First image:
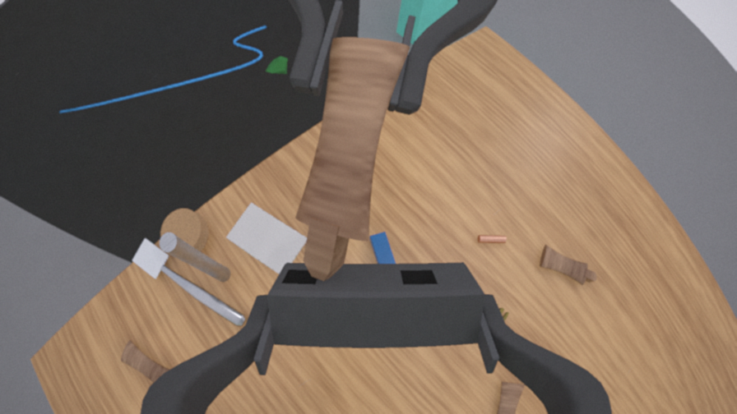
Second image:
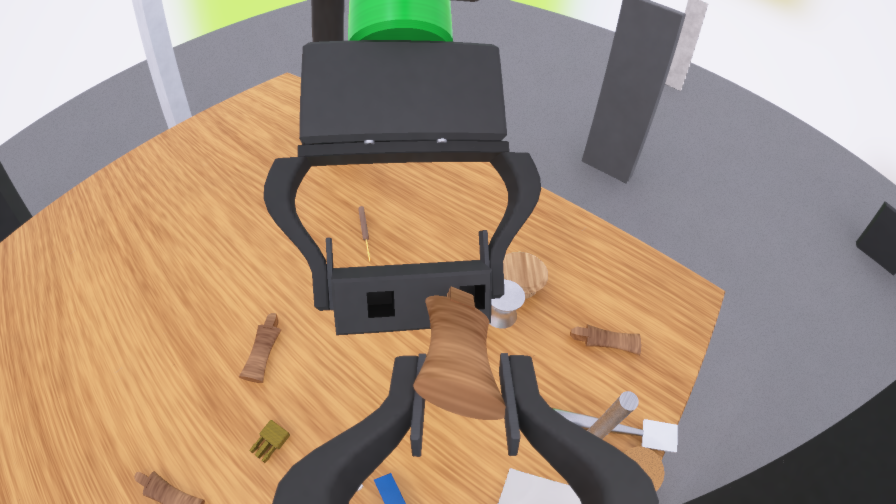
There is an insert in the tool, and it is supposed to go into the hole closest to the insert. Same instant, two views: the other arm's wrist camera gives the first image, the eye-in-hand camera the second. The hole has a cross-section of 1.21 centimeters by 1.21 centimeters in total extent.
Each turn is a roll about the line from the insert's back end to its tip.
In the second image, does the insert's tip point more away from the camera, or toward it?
Away
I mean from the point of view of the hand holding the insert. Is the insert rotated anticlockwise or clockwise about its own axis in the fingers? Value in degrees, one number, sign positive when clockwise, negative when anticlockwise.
23
